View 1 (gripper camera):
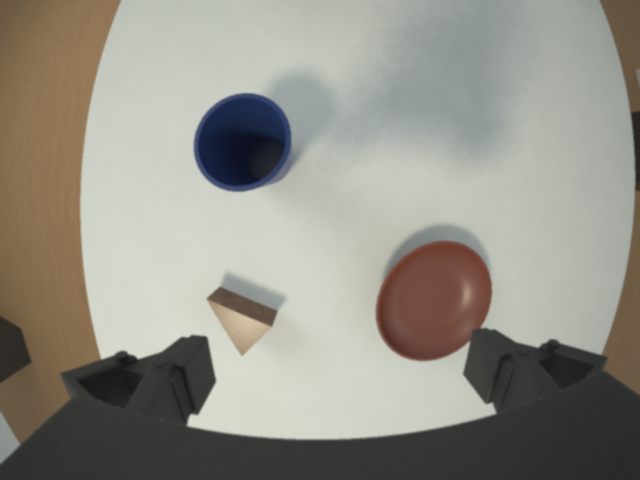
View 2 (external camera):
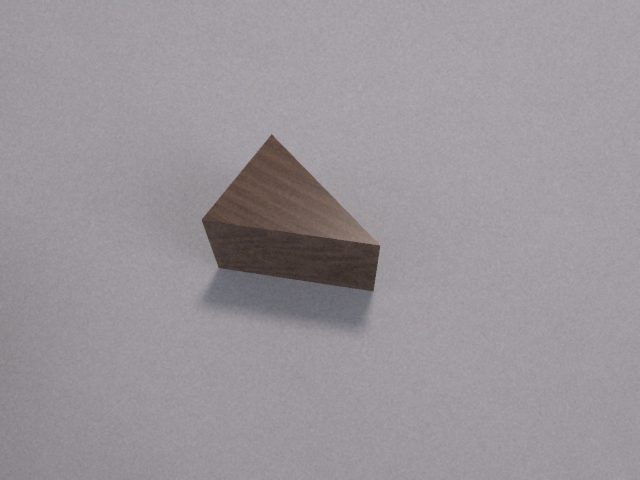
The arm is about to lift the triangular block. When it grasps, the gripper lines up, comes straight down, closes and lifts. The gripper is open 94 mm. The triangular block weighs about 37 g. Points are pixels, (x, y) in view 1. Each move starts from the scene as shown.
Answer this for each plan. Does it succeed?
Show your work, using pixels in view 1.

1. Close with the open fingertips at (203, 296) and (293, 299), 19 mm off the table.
Way in: clear.
The fingers overlap it by 21 mm from their tips.
Width at the pads: 26 mm
Once gripped, the pads press on it about 20° from head-on.
Weight: about 37 g
Center of mass: (244, 320), 28 mm horizontally from the middle of where it's gripped
The pads can hold that.
Answer: Yes.

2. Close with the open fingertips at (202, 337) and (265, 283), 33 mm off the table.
Way in: clear.
The fingers overlap it by 7 mm from their tips.
Width at the pads: 26 mm
Once gripped, the pads press on it about 20° from head-on.
Weight: about 37 g
Center of mass: (244, 320), 15 mm horizontally from the middle of where it's gripped
The pads can hold that.
Answer: Yes.

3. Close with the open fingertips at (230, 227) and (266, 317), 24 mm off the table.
Way in: a finger hits the triangular block at (264, 323).
Answer: No.
